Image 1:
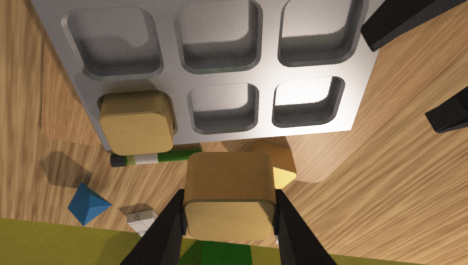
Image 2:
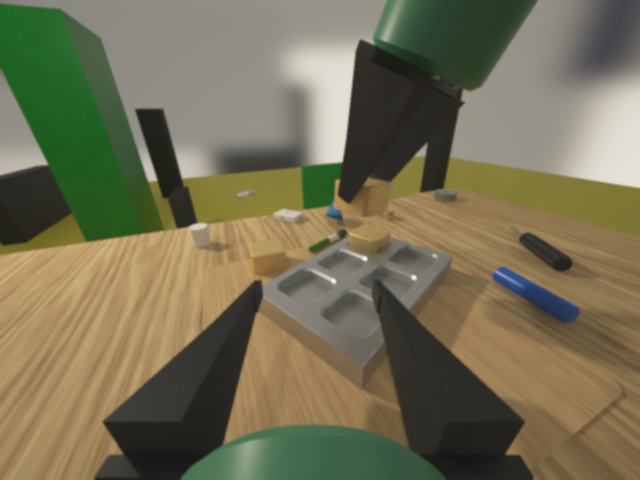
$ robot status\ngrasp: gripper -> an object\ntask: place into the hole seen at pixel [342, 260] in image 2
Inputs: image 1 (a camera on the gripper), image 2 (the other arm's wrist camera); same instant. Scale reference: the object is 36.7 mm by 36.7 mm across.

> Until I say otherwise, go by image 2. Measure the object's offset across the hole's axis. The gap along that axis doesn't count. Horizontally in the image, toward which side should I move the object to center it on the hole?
The left.
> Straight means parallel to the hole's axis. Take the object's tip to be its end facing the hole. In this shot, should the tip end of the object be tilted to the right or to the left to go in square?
It should be tilted to the right.
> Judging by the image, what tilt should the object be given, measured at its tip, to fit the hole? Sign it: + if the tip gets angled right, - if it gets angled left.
3°
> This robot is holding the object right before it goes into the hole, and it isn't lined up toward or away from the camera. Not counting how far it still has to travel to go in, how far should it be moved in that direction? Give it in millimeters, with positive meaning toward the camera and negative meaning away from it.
-10.1 mm
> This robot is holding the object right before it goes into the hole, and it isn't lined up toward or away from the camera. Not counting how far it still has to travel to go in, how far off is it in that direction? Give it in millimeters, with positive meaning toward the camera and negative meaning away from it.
+10.1 mm
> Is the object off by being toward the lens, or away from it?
Toward the lens, 10.1 mm.
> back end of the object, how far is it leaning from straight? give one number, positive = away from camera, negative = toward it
+4°
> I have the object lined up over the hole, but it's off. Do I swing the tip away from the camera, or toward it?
Away from the camera.
